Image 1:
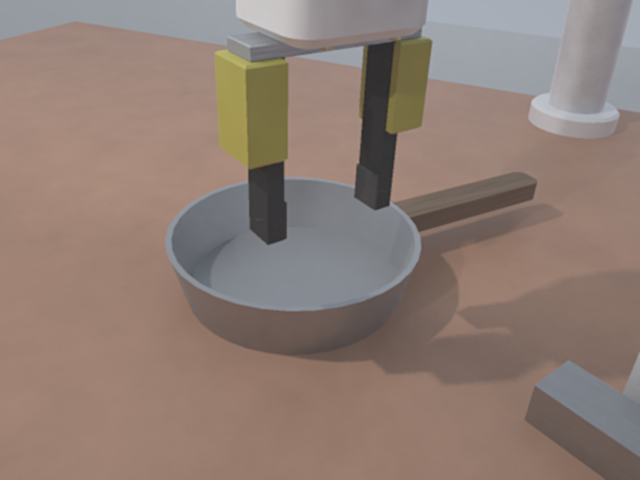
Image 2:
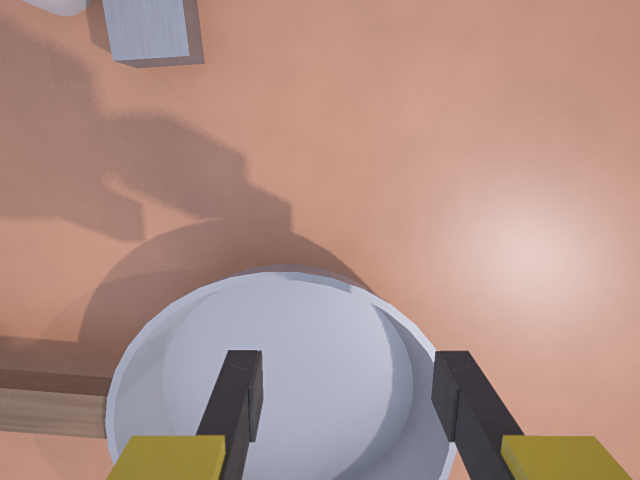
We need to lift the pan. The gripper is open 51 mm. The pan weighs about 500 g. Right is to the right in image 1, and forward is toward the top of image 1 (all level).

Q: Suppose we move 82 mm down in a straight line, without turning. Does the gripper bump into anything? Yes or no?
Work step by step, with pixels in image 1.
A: Path of the gripper's tip: (322, 217) to (316, 345)
Height above the table: 85 mm to 3 mm
After 48 mm, a finger hits the pan at (267, 304).
Answer: Yes
